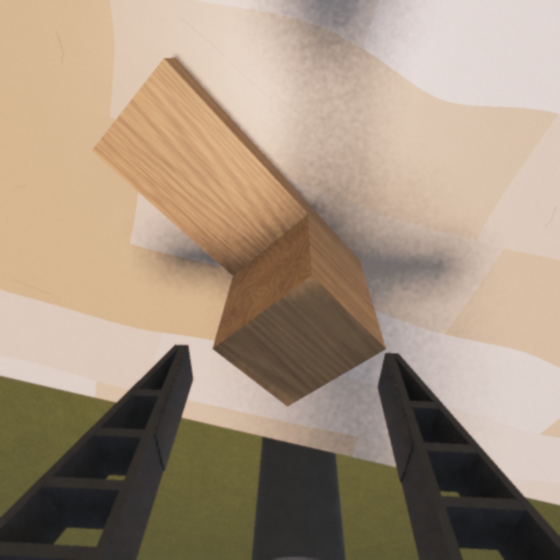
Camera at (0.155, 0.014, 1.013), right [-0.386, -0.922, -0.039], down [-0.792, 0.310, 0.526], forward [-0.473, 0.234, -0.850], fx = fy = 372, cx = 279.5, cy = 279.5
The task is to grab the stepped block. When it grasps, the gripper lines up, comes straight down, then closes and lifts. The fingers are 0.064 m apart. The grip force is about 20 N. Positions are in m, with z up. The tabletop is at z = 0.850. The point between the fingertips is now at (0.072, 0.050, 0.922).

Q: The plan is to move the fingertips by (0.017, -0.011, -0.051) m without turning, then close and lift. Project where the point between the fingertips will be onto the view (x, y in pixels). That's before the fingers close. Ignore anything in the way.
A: (296, 245)

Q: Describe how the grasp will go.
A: It slips out as the fingers close.

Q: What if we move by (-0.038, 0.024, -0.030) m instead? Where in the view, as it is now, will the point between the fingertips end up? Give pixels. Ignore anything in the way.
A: (270, 387)

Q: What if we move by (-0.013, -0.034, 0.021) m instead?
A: (409, 420)

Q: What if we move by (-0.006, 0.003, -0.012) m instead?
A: (286, 357)

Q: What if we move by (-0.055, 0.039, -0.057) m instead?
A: (260, 376)

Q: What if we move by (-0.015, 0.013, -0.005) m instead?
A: (269, 392)

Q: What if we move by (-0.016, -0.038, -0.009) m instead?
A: (404, 352)

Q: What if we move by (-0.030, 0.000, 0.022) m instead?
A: (319, 478)

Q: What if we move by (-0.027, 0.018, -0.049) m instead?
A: (275, 340)
